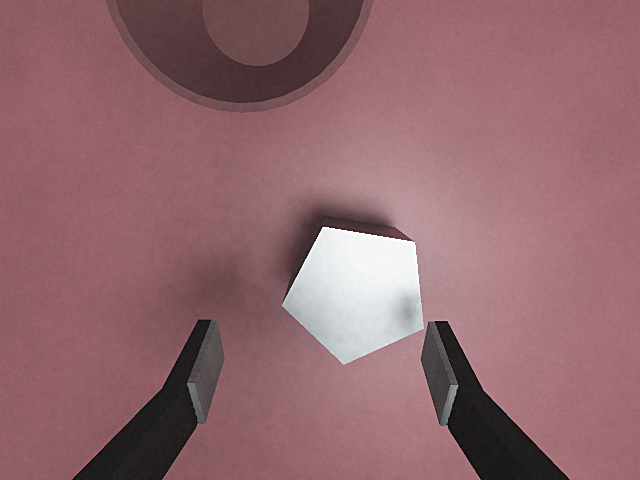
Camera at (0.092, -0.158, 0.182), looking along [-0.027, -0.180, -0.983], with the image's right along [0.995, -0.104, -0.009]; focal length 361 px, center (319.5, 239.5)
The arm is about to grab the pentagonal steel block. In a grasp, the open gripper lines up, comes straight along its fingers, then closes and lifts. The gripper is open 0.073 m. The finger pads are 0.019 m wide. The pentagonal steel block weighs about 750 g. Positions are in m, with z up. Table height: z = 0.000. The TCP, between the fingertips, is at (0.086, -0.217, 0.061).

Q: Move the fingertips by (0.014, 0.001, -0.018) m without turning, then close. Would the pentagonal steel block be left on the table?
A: Yes.
